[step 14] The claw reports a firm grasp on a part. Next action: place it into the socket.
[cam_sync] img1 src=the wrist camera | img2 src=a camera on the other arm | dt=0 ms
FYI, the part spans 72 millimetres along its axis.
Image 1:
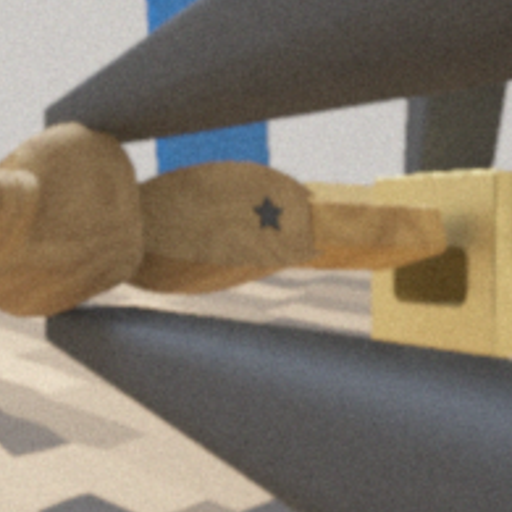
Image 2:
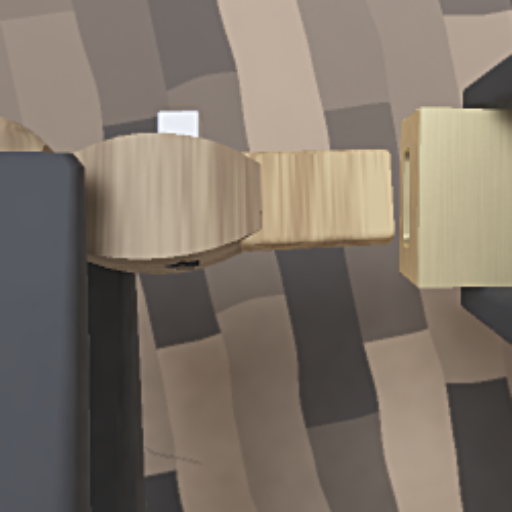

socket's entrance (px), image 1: (428, 275)
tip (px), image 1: (410, 239)
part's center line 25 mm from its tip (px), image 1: (259, 233)
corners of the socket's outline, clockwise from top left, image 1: (393, 244), (468, 246), (467, 309), (392, 302)
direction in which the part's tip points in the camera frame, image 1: [0.89, 0.05, 0.45]
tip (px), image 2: (390, 196)
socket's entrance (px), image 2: (406, 197)
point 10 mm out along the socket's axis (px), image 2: (342, 197)
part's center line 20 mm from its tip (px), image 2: (252, 201)
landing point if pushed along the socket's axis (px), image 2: (410, 196)
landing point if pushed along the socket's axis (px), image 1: (428, 240)
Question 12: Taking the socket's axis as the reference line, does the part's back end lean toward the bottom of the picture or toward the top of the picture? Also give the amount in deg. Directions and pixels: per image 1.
up, 1 deg
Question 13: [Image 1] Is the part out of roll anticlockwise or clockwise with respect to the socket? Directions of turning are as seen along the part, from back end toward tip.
anticlockwise
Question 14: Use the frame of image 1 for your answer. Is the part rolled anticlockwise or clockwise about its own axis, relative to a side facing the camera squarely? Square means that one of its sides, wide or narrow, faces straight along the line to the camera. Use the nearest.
anticlockwise
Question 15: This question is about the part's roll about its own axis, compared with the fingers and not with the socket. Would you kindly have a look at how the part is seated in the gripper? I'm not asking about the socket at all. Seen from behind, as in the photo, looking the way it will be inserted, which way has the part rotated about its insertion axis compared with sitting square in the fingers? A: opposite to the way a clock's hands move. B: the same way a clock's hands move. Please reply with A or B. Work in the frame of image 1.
A
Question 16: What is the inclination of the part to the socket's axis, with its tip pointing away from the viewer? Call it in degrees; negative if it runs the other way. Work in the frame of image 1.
3
